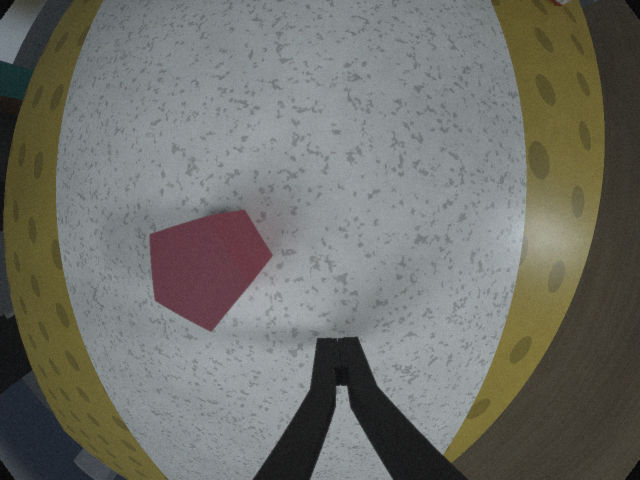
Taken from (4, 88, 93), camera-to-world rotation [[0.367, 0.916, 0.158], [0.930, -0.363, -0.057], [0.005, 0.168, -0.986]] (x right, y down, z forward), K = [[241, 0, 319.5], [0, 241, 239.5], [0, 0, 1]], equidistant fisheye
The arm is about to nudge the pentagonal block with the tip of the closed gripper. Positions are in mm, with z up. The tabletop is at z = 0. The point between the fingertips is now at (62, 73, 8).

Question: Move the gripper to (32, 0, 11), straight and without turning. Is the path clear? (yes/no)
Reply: yes

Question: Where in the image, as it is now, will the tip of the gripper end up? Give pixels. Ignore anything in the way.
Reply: (166, 334)

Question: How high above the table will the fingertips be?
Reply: 11 mm
